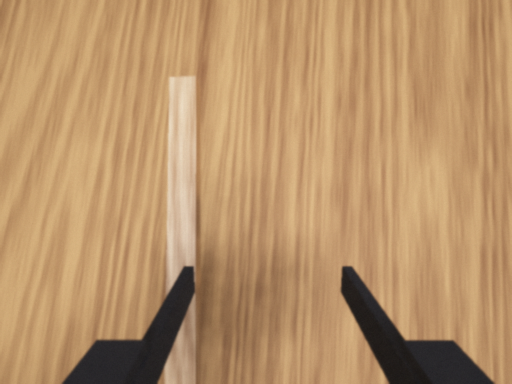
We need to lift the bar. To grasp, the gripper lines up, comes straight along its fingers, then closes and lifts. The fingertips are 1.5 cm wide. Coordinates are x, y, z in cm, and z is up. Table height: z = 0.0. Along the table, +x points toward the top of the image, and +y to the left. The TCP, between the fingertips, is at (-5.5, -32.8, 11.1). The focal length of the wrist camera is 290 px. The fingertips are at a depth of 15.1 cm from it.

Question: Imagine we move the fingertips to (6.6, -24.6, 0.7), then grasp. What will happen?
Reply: It's held firmly, and lifts cleanly.

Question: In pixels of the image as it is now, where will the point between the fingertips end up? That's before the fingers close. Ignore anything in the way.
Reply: (176, 130)

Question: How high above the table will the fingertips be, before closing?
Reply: 0.7 cm
